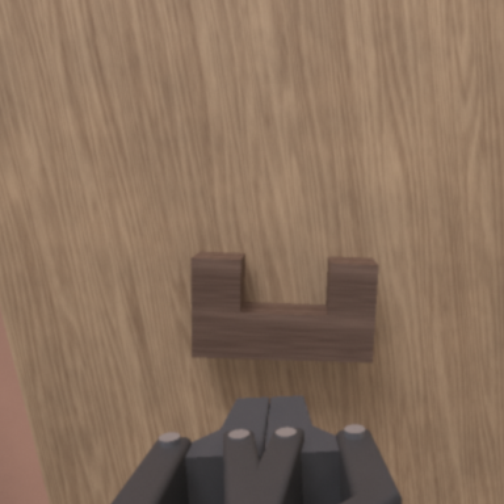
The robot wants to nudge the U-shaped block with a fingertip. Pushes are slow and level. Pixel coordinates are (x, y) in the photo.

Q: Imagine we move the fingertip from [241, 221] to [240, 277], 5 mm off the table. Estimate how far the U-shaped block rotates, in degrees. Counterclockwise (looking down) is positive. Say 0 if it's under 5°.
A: 20
